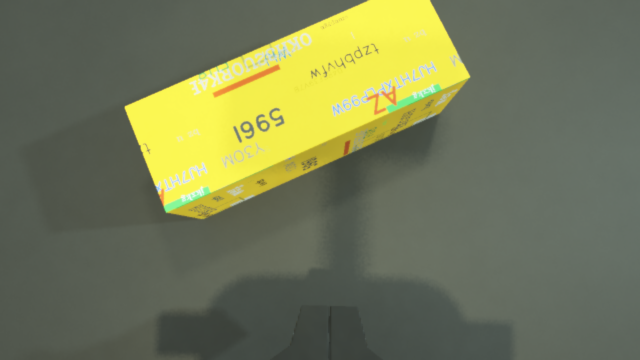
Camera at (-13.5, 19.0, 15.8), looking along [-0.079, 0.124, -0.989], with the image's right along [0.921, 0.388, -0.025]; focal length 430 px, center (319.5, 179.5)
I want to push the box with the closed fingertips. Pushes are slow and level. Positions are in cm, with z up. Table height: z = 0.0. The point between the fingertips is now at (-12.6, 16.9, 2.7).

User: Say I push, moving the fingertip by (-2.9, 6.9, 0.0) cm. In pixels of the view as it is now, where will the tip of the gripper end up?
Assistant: (328, 76)

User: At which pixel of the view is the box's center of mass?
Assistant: (300, 110)

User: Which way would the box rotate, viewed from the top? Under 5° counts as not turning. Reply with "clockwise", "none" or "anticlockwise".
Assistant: anticlockwise

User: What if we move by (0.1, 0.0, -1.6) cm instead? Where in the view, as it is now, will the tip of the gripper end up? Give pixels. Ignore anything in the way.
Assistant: (333, 315)

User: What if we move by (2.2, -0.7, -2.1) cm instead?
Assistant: (383, 358)

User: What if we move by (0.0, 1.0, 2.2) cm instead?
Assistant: (345, 298)

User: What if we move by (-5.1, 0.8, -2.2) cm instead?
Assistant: (205, 230)
